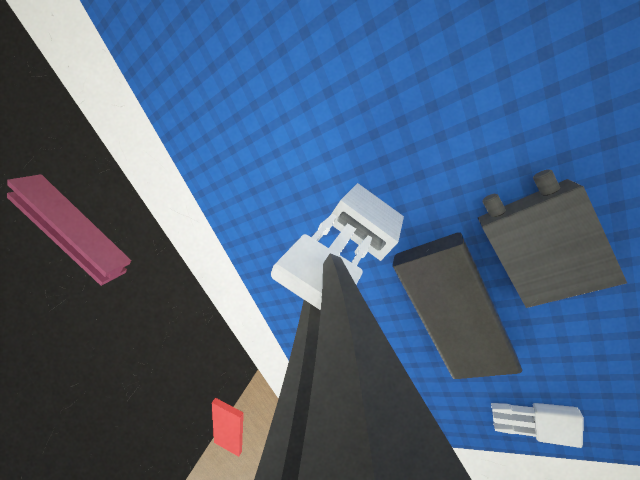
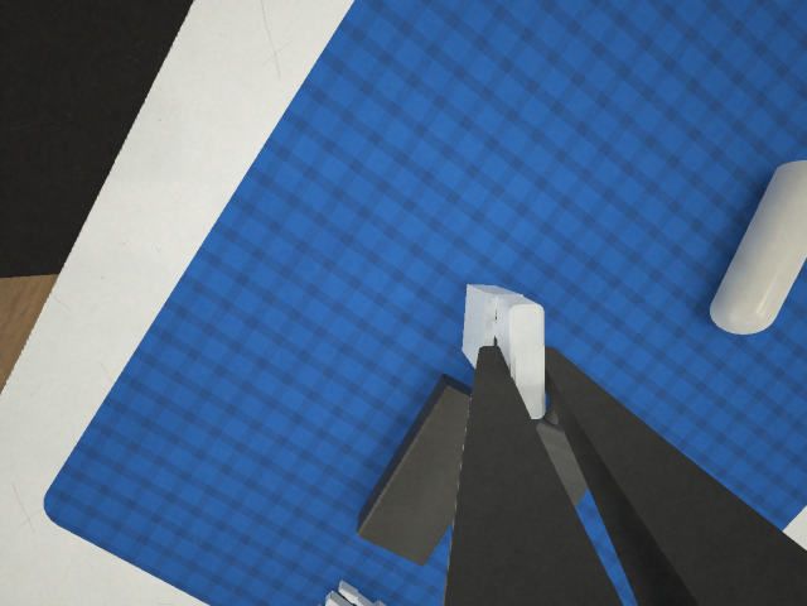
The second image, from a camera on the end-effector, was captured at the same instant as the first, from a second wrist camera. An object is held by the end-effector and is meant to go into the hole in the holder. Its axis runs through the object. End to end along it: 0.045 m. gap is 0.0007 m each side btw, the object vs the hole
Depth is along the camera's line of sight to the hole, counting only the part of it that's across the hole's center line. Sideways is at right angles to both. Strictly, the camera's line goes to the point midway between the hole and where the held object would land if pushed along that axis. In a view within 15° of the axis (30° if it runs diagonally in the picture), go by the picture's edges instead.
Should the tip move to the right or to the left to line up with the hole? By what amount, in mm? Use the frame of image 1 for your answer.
4.8 mm right

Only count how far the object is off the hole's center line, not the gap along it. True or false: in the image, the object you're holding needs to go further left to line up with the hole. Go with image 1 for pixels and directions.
False

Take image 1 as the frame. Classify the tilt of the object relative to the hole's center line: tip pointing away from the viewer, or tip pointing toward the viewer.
Toward

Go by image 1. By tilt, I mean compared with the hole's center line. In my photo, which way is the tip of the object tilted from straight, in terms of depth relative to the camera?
Toward the camera

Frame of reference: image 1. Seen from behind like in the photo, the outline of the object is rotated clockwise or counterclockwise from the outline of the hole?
counterclockwise

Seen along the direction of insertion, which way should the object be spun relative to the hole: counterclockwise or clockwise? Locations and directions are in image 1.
It should be spun clockwise.

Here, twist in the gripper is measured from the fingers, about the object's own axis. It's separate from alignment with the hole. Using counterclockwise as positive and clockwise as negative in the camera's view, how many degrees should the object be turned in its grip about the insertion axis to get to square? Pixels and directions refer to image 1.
-4°

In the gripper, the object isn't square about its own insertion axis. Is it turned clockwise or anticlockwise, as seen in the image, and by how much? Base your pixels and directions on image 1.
anticlockwise, 4°
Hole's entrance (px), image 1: (361, 231)
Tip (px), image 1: (350, 229)
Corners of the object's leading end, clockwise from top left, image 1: (332, 213), (372, 237), (367, 244), (328, 220)
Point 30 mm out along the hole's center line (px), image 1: (344, 262)
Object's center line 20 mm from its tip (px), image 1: (333, 252)
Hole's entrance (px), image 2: (502, 337)
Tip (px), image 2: (498, 325)
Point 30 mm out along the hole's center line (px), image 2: (537, 364)
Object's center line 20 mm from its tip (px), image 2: (508, 338)
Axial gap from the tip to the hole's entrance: 1.0 mm
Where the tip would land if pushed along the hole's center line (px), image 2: (498, 324)
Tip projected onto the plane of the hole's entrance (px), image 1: (350, 228)

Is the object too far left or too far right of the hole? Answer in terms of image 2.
left

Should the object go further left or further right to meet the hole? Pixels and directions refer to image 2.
right
